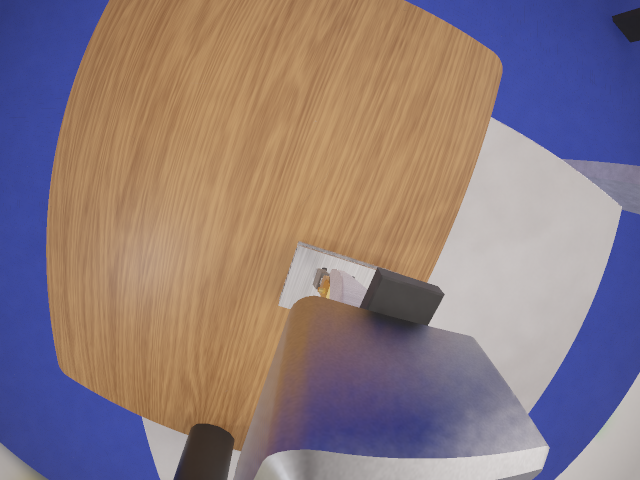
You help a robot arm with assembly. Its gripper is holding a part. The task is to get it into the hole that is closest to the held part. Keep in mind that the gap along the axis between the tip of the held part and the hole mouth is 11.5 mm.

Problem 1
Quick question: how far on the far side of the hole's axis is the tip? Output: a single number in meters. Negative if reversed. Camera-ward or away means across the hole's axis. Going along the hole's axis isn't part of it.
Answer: -0.005

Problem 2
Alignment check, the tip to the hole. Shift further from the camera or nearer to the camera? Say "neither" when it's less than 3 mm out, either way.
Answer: Further

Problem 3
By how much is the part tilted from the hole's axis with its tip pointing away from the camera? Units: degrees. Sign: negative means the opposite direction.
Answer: 4

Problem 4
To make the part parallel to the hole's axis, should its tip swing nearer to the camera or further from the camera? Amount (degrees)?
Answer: Nearer, 4 deg

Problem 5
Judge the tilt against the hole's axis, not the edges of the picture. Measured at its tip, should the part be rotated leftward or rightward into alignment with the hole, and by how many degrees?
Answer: Rightward, 10°

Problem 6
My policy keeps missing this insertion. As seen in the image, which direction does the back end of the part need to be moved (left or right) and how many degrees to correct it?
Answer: Left, 10 degrees

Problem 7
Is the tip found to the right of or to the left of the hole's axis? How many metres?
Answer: Left, 0.006 m

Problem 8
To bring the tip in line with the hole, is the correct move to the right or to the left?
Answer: Right

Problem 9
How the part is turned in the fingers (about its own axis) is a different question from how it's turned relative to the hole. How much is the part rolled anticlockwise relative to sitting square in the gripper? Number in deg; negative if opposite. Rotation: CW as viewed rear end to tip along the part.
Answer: -1

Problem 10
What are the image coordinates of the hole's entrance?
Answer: (323, 272)

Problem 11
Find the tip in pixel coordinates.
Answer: (315, 273)

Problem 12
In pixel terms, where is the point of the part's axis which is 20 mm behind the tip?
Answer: (321, 280)

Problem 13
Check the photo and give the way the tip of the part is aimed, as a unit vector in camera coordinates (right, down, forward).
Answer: [-0.22, -0.15, 0.96]

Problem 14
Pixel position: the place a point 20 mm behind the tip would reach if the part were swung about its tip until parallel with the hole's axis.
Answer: (317, 283)

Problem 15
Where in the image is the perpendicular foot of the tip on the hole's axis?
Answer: (324, 278)

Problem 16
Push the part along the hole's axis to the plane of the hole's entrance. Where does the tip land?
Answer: (315, 268)

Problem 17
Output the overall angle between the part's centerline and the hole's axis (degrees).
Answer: 11 deg
